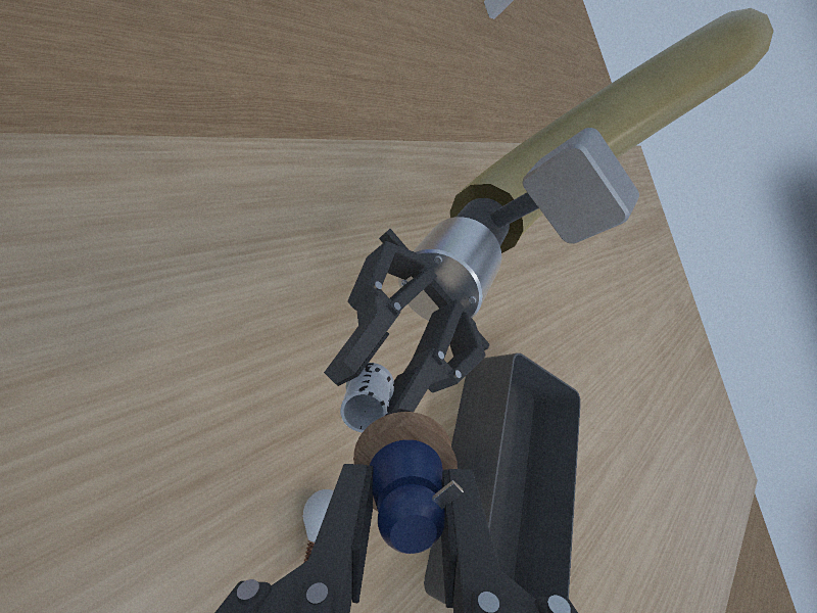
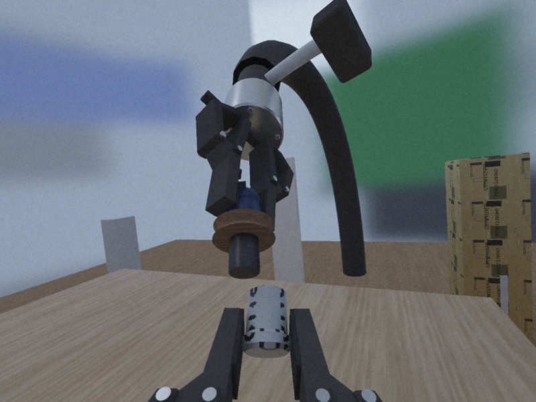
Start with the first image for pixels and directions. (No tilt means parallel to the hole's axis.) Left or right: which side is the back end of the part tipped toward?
Right

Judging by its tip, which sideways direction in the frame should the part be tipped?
Right

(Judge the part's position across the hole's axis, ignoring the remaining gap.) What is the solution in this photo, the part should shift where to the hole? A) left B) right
A

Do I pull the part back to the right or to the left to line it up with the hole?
left
